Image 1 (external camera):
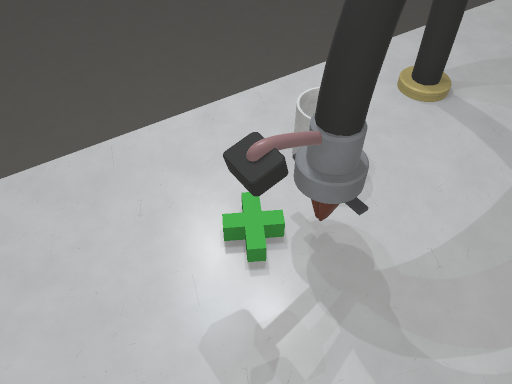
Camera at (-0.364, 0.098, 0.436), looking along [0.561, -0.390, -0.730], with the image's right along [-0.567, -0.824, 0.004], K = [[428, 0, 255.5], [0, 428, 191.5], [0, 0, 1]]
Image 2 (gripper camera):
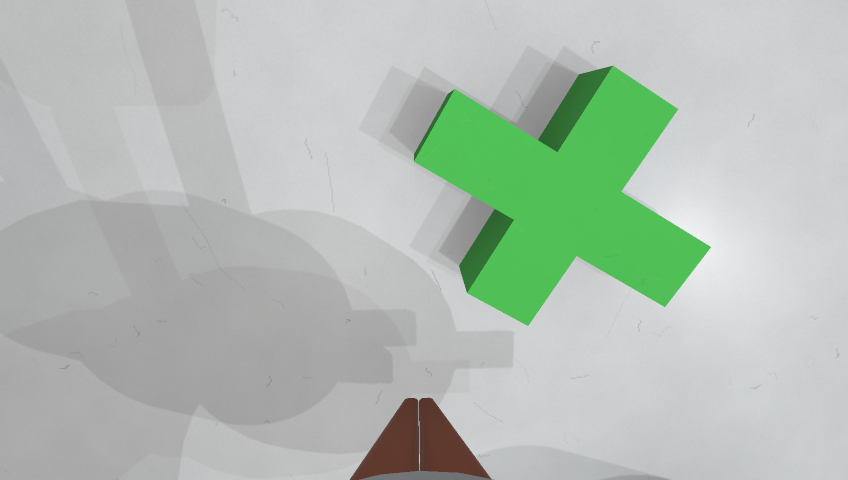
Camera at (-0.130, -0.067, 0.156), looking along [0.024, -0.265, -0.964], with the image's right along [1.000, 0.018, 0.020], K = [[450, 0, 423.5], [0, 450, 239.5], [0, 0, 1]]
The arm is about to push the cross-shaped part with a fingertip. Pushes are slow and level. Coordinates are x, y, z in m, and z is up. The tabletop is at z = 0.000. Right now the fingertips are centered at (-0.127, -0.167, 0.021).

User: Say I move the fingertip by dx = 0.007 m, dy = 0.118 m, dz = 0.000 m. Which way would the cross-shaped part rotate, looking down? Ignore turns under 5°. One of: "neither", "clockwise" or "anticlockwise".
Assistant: clockwise

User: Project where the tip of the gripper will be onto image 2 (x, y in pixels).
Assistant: (449, 48)
